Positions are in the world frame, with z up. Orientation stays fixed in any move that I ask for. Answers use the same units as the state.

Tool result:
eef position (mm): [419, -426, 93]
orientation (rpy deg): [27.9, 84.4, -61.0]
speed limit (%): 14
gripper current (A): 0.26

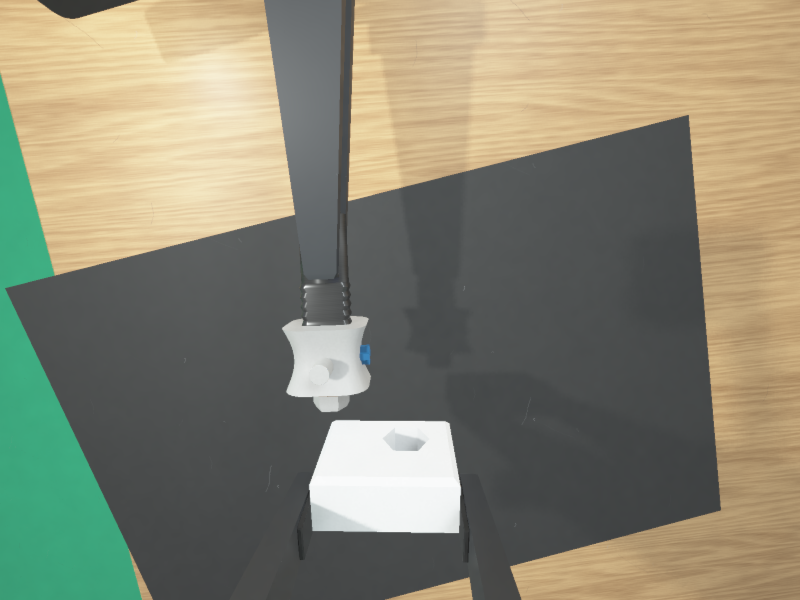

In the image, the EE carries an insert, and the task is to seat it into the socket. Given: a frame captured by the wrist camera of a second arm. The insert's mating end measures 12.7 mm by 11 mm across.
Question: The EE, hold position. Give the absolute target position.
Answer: [419, -426, 93]
